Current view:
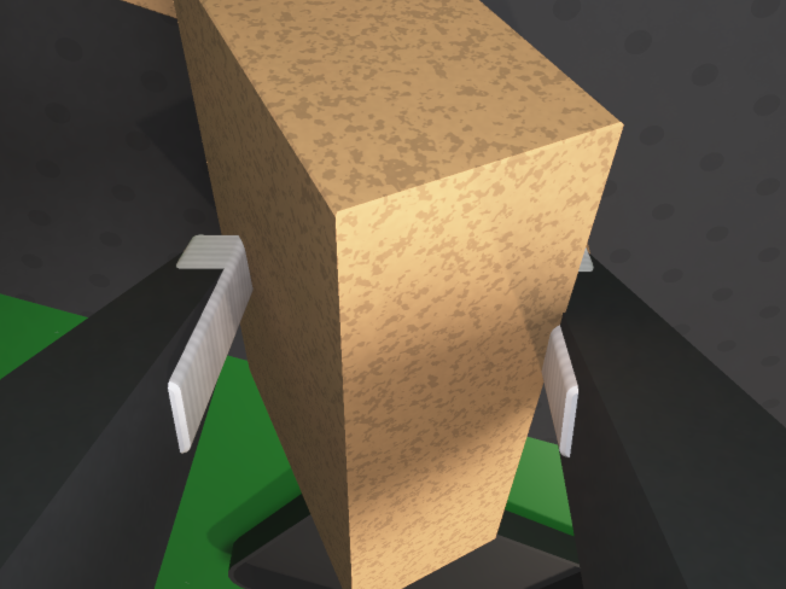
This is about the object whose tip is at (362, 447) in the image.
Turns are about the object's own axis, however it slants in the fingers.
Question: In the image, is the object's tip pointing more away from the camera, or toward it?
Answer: away
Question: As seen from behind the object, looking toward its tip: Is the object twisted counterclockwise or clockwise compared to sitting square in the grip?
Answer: counterclockwise
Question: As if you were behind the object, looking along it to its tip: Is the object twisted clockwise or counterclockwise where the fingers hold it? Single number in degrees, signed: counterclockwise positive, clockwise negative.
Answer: 28
